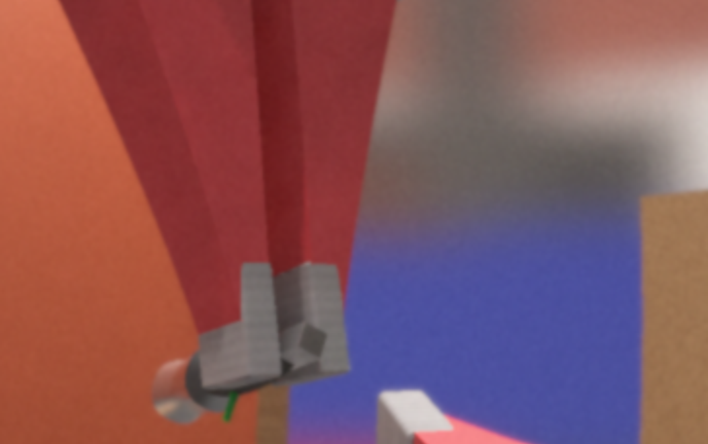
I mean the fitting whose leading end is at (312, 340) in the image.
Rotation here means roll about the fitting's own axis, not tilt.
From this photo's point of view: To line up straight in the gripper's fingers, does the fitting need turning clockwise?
no
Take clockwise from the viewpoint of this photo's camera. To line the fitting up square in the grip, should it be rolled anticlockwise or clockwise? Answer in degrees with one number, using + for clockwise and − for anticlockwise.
-28
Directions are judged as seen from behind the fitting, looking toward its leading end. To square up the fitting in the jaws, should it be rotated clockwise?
yes
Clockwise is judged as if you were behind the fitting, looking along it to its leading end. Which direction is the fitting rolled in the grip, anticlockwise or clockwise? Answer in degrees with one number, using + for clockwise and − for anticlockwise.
-28
